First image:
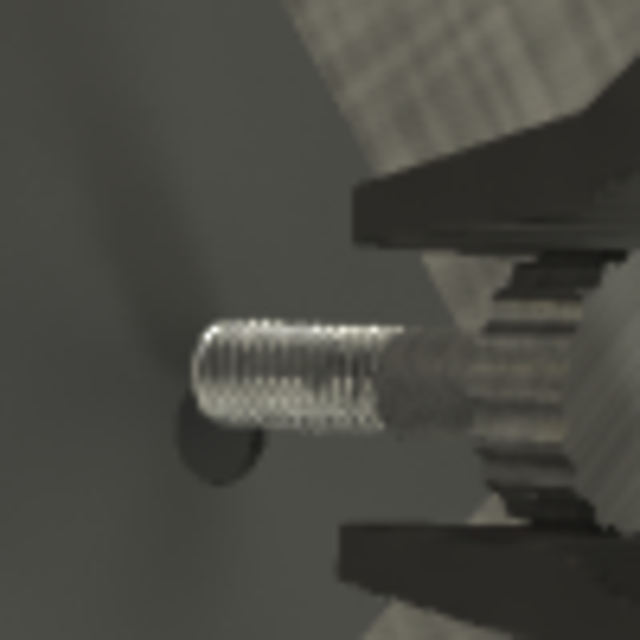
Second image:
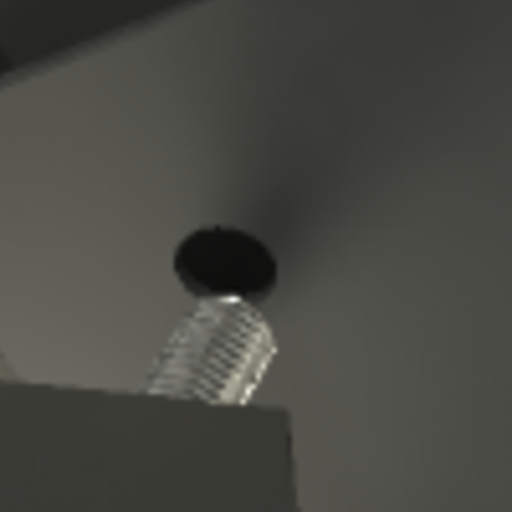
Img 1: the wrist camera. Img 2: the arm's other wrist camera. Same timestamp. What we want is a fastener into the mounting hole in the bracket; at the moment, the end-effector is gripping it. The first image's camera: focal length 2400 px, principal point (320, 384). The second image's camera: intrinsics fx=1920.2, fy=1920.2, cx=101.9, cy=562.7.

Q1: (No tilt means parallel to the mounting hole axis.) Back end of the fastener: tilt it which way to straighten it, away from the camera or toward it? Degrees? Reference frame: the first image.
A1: Toward the camera, 9.8°
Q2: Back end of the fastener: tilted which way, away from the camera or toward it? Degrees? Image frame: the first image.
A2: Away from the camera, 9.8°
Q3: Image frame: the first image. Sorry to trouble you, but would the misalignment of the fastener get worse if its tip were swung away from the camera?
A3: No
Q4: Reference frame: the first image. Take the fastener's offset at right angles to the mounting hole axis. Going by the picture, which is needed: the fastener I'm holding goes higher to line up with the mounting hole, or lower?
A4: lower
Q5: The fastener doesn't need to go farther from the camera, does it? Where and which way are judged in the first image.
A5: Yes, it does.
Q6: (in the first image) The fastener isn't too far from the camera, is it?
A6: No, it isn't.
